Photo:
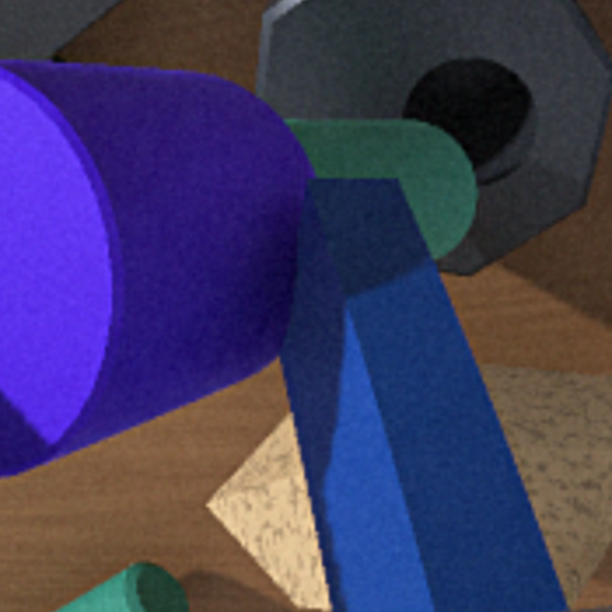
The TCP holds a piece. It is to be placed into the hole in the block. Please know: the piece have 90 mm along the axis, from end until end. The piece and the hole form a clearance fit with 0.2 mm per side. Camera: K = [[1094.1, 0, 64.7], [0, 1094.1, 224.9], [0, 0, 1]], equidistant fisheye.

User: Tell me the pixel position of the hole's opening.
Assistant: (470, 123)
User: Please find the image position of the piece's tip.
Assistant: (412, 192)
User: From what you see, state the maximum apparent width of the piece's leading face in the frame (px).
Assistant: 115
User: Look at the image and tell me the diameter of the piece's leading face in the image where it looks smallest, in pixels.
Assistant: 106
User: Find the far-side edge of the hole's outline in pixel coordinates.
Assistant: (474, 186)
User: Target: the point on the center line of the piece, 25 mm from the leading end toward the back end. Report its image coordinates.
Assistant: (342, 204)
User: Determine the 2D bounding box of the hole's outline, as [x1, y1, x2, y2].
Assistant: [402, 57, 538, 186]
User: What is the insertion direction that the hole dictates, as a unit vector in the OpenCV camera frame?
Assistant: [0.28, -0.45, 0.85]
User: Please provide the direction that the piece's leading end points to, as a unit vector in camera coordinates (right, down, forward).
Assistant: [0.60, -0.08, 0.80]
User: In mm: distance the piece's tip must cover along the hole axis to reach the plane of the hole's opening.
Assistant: 11 mm
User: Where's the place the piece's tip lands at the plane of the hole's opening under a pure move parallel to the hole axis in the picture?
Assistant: (412, 160)
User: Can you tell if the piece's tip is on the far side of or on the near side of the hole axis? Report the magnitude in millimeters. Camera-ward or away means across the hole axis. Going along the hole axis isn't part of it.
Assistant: 5 mm to the far side
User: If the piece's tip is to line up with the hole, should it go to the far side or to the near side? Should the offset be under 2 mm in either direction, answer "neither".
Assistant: Near side
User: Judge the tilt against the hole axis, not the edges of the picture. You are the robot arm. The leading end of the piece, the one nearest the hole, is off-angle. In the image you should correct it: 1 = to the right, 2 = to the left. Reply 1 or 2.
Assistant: 2
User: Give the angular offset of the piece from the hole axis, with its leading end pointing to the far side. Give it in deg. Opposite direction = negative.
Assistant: 23
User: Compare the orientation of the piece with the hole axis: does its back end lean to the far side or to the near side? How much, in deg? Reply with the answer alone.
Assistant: 23 deg to the near side
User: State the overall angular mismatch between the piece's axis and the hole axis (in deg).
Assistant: 28
